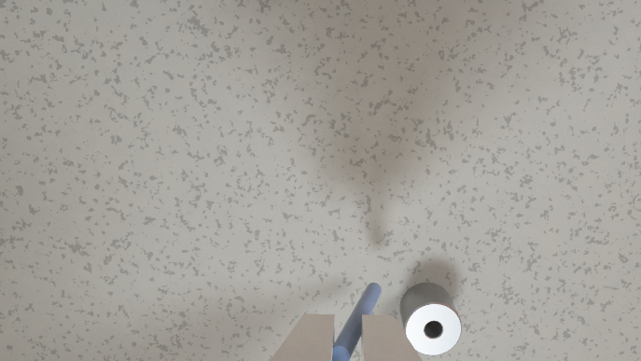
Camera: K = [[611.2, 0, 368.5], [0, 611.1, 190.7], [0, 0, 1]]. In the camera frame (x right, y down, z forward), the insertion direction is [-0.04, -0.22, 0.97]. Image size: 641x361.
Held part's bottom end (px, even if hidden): (374, 289)
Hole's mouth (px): (433, 329)
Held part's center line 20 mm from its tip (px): (361, 313)
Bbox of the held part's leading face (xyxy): [368, 283, 379, 295]
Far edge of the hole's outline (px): (435, 337)
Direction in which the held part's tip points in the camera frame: [0.16, -0.13, 0.98]
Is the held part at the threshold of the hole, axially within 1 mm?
Yes
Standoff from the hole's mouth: 0.5 mm
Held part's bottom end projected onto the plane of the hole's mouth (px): (373, 288)
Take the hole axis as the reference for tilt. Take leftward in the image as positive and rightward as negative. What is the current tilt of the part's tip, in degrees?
-10°
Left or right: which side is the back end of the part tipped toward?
Left
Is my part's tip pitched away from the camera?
Yes.
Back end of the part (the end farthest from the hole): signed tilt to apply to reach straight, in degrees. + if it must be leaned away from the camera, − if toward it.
8°
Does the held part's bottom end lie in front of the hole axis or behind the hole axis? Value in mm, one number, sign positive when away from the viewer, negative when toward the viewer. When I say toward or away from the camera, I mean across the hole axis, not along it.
-15.7
